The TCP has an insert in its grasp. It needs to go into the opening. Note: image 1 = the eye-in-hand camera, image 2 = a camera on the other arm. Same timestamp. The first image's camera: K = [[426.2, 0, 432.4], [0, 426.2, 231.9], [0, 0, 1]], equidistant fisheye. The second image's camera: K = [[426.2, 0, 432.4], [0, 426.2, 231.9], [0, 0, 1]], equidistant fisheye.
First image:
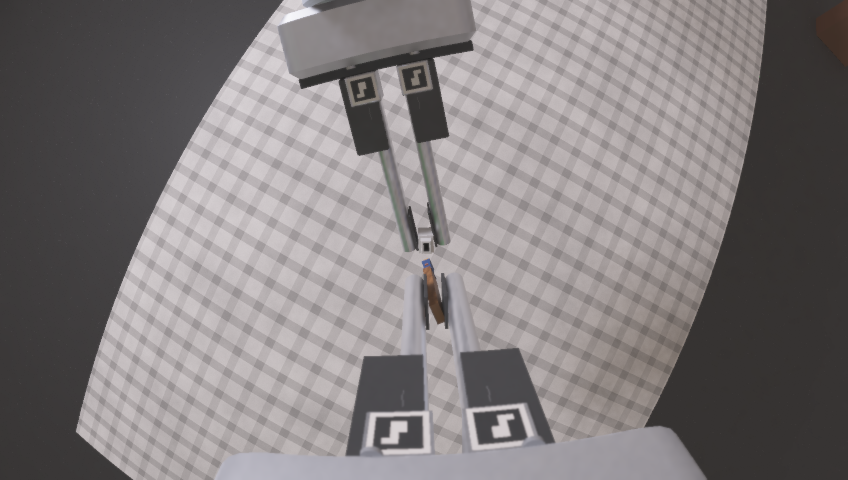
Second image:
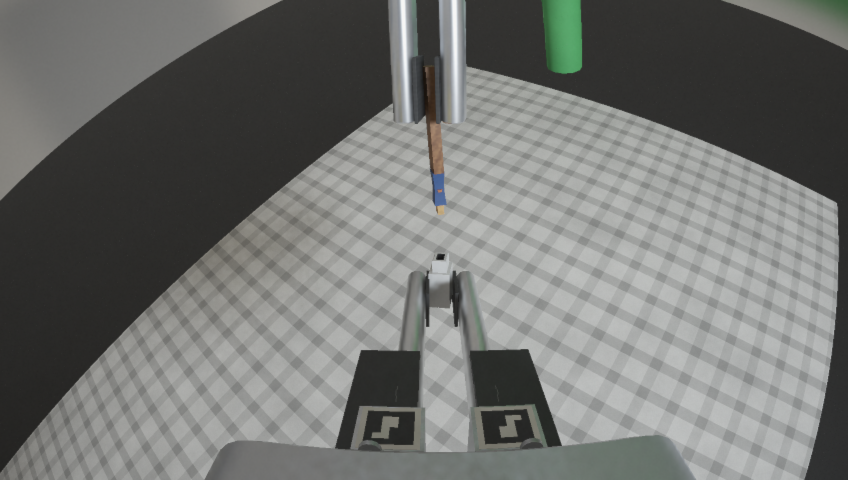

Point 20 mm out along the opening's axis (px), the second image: (439, 215)
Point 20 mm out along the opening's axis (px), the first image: (427, 258)
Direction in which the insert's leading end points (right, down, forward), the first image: [-0.09, -0.30, 0.95]
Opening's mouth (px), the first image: (426, 247)

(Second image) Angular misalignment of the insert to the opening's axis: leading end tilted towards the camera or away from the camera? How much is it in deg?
Towards, 1°
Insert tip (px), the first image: (427, 262)
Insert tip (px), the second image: (440, 212)

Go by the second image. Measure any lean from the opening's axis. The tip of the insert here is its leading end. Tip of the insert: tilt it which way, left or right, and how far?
3° to the left

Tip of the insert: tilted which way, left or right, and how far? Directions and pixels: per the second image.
3° to the right
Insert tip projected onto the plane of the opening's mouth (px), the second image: (441, 254)
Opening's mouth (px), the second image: (440, 256)
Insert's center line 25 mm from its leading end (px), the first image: (430, 280)
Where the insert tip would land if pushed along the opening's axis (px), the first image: (426, 250)
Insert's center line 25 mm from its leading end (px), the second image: (435, 155)

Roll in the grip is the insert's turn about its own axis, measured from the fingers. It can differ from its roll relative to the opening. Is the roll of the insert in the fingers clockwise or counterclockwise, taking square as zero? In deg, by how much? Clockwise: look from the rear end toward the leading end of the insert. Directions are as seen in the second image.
Can't tell exactly from this view: somewhere between 1° clockwise and 31° counterclockwise. A closer look or another angle would help.

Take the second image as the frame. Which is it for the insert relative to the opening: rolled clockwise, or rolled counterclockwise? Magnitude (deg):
Can't tell exactly from this view: probably between 10° counterclockwise and 43° counterclockwise. I'd look again from closer, or from another side.

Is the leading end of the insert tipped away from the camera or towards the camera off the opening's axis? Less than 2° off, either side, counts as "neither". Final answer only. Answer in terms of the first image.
neither
